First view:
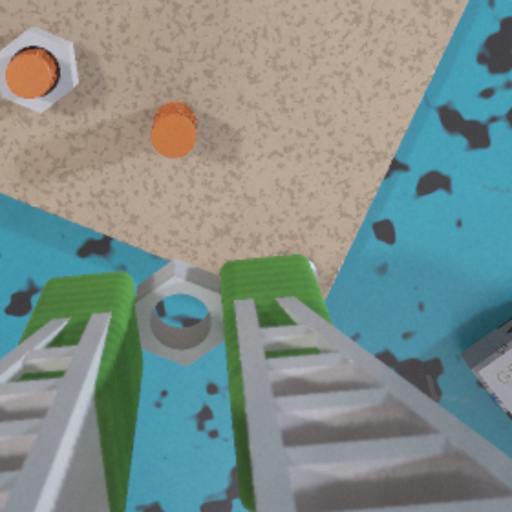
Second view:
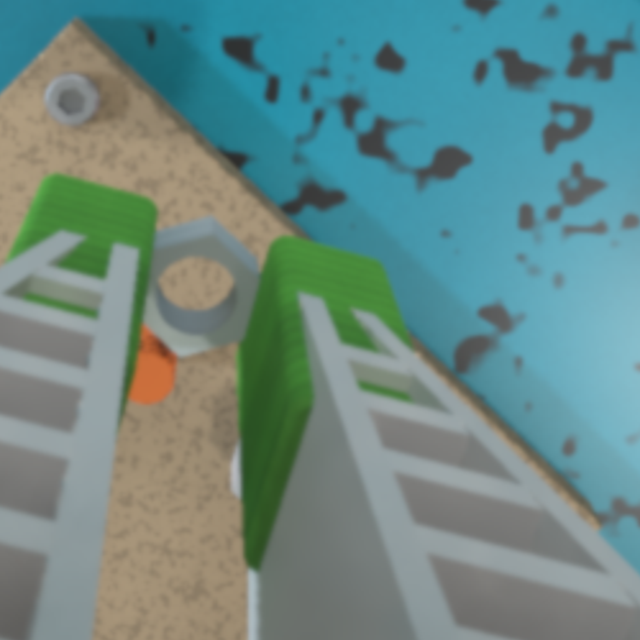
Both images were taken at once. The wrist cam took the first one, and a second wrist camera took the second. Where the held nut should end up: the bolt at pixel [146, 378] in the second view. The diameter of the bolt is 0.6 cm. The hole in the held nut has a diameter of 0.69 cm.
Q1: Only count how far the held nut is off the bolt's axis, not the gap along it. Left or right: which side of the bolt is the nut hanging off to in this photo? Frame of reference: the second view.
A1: right
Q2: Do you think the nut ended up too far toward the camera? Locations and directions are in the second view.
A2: Yes
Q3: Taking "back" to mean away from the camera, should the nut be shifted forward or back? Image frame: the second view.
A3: back
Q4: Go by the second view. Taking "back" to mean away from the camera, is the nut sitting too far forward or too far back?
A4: too far forward
